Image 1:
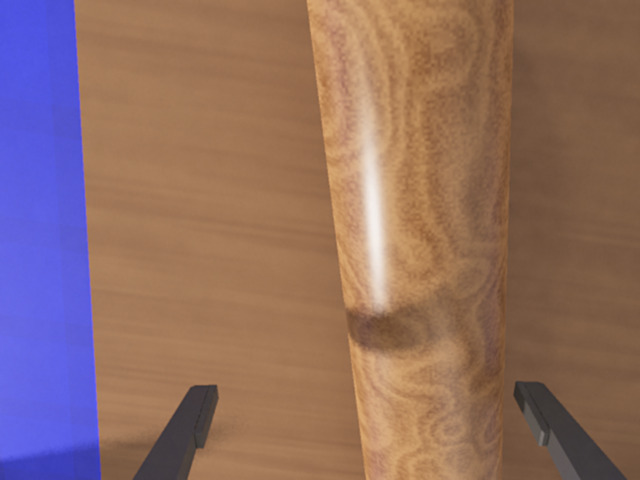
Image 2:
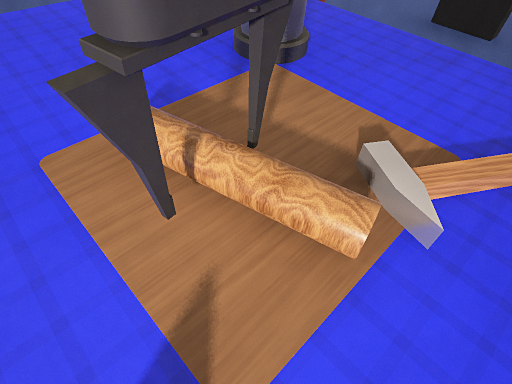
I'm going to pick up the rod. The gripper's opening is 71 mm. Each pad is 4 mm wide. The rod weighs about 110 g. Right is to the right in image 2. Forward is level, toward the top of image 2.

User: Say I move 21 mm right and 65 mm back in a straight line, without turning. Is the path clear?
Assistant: No
